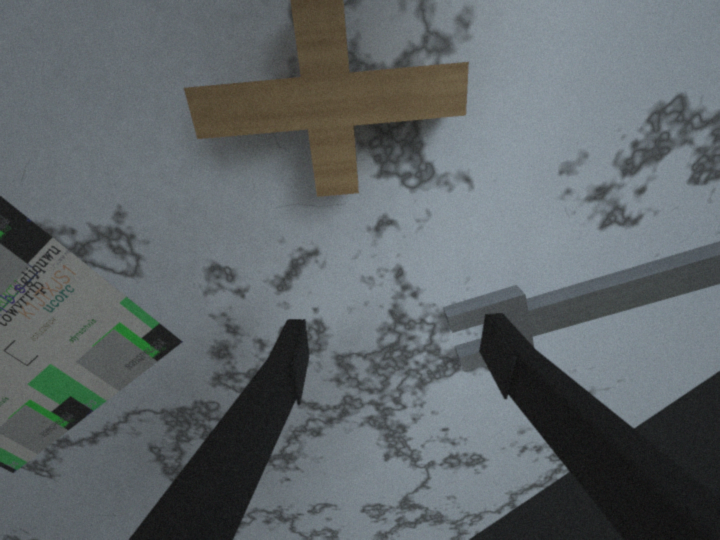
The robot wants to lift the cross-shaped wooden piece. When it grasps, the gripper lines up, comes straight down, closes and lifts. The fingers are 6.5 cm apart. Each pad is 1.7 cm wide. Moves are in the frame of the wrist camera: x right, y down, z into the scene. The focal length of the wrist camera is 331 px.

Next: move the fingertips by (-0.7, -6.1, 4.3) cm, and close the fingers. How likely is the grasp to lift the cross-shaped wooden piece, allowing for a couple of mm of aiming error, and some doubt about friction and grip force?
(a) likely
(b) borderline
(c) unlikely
b
